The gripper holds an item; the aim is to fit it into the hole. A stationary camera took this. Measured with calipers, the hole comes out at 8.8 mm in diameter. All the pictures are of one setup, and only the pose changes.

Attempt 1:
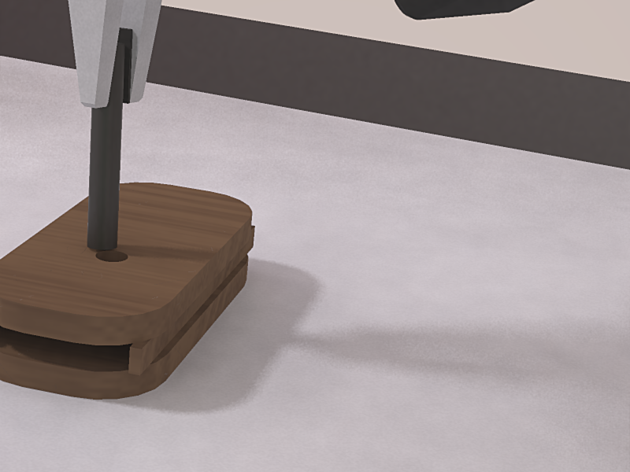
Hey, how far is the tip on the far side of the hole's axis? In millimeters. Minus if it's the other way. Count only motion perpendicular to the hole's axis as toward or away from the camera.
5.7
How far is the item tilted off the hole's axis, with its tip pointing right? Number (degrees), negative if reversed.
1

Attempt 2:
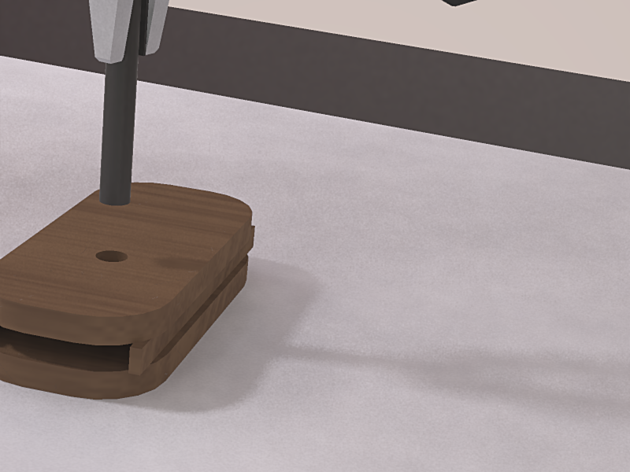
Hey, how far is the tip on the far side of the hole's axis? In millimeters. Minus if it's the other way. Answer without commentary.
0.0
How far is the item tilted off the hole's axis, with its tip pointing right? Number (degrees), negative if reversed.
0

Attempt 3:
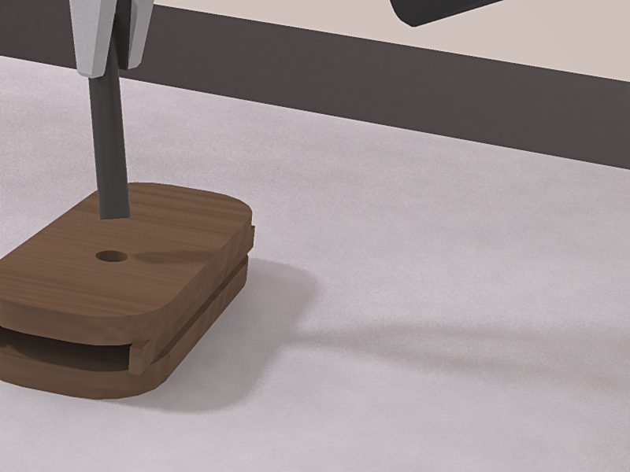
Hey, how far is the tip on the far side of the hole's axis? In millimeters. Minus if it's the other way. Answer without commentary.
1.7
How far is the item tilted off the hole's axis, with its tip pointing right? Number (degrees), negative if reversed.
8

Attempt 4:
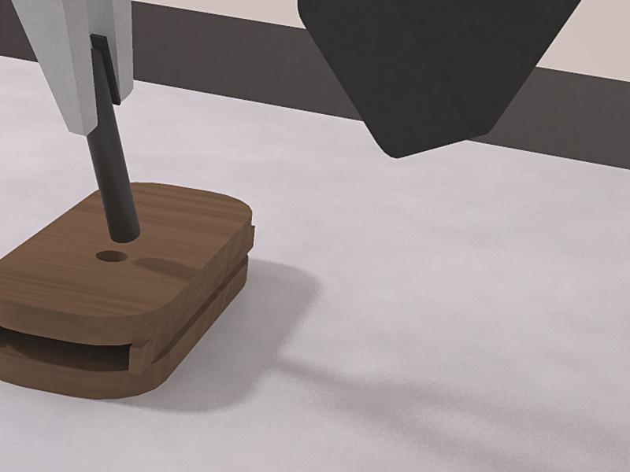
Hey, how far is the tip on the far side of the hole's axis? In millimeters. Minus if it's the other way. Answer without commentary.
-2.1
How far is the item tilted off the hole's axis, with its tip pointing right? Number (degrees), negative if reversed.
13

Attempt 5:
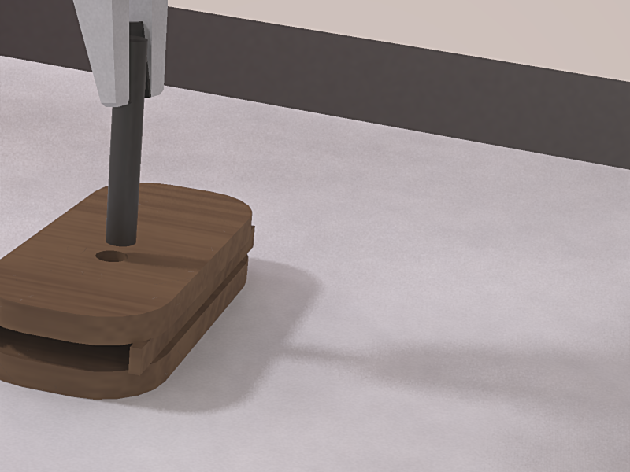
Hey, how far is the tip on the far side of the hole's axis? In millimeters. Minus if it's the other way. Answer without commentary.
0.5
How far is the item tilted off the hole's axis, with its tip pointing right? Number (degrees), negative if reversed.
0

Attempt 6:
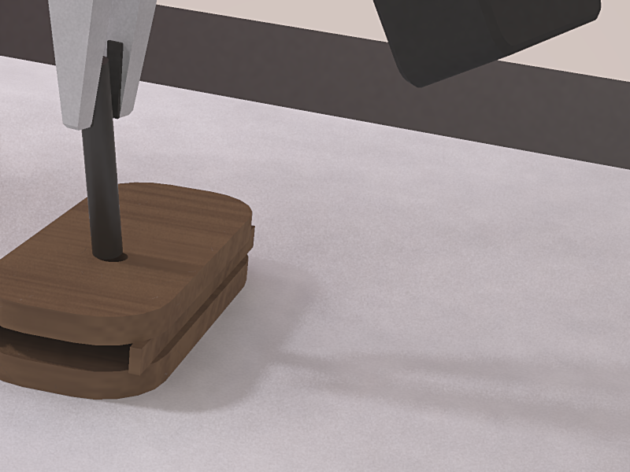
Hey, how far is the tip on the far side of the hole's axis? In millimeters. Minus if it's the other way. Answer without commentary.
0.7
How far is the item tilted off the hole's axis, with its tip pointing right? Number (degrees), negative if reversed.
6

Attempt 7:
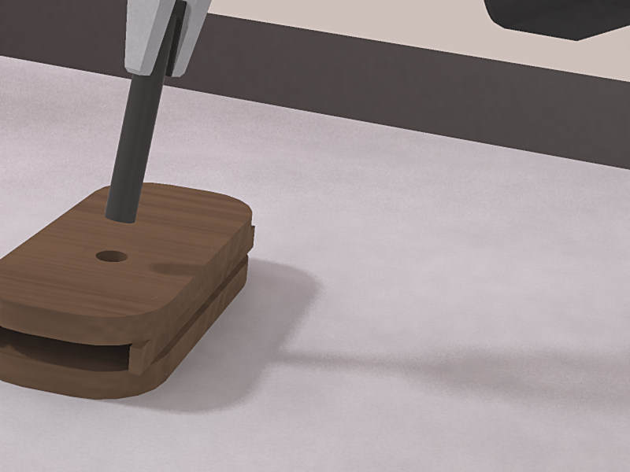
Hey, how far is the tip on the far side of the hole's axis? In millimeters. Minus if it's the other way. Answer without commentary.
-4.9
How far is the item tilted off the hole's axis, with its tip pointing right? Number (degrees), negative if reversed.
-8

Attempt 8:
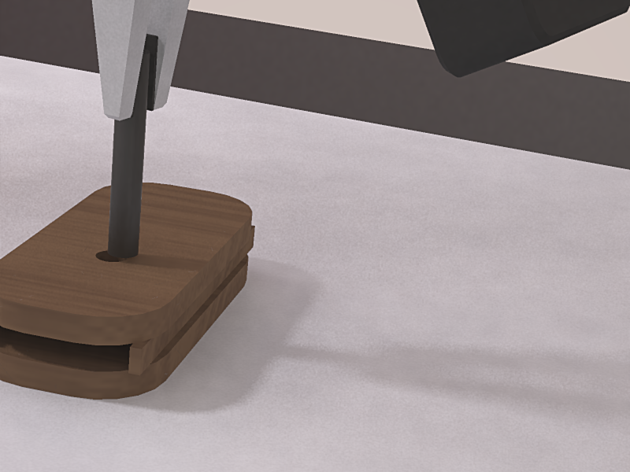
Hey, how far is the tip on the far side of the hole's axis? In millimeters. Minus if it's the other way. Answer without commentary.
-0.5
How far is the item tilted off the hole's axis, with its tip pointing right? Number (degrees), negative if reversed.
0
